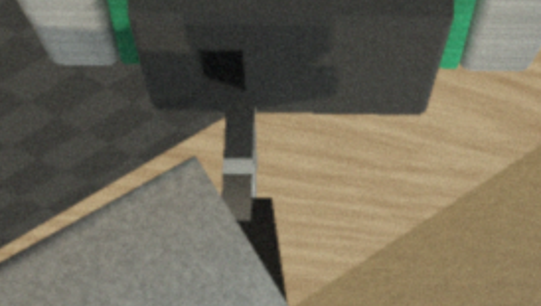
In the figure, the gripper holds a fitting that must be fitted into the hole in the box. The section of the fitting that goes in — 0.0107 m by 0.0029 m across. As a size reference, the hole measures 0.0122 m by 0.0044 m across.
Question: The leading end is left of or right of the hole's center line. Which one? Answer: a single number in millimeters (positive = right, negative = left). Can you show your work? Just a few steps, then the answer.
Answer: Leading end at (242, 127), hole at (221, 71)
Gap along the axis ≈ 3.3 mm
Pushed straight in, it lands at (243, 96)
Its miss has a component of 21.7 px right
Scale that way ≈ 9.99 px/mm
Offset = 21.7 / 9.99 = 2.2 mm
Answer: +2.2

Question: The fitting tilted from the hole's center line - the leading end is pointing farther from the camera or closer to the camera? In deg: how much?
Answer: 17° farther

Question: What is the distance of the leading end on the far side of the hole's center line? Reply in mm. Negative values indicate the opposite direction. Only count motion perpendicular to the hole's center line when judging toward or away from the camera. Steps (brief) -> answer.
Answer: Leading end at (242, 127), hole at (221, 71)
Gap along the axis ≈ 3.3 mm
Pushed straight in, it lands at (243, 96)
Its miss has a component of 24.7 px farther from the camera
Scale that way ≈ 3.13 px/mm
Offset = 24.7 / 3.13 = 7.9 mm
Answer: +7.9

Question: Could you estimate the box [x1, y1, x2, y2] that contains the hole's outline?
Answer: [196, 49, 245, 90]

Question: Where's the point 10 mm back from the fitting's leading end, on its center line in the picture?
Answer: (238, 212)

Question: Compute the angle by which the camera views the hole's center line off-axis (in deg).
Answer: 71

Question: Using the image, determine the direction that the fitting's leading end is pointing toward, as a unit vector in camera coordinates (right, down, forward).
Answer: [0.03, -0.88, 0.48]

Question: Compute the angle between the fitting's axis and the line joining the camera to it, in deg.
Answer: 57

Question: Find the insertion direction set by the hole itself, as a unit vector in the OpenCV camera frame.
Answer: [0.02, -0.98, 0.21]
